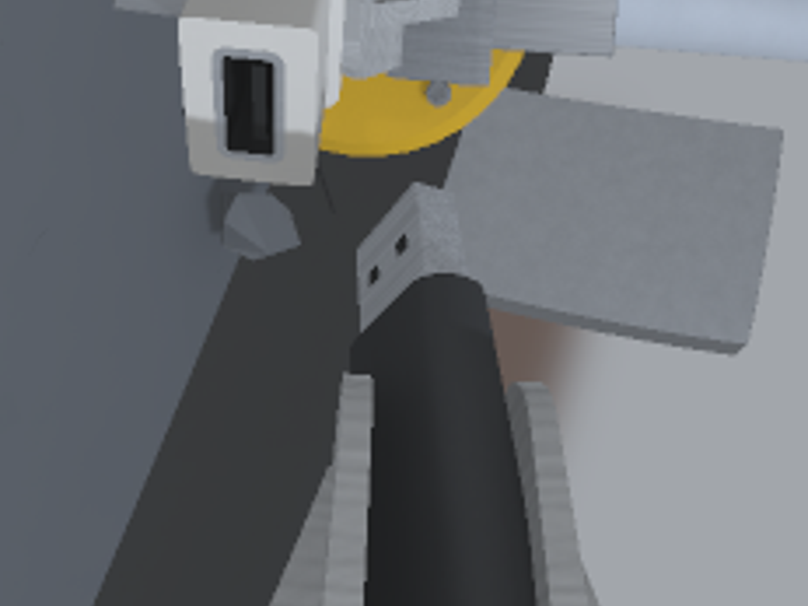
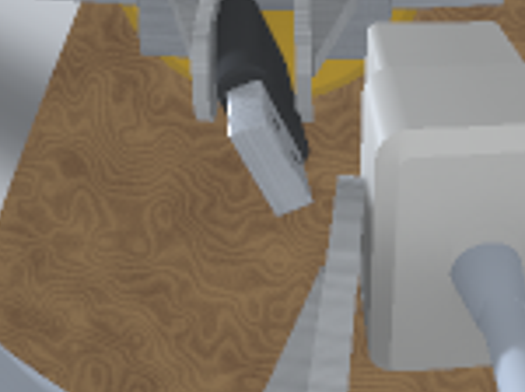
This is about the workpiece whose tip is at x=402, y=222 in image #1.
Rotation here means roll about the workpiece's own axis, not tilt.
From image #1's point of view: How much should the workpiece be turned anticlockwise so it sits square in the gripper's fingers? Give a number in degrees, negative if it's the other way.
24
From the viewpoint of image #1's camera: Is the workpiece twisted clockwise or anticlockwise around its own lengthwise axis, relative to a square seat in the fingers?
clockwise
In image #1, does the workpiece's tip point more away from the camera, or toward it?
away
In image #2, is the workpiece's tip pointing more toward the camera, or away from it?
toward
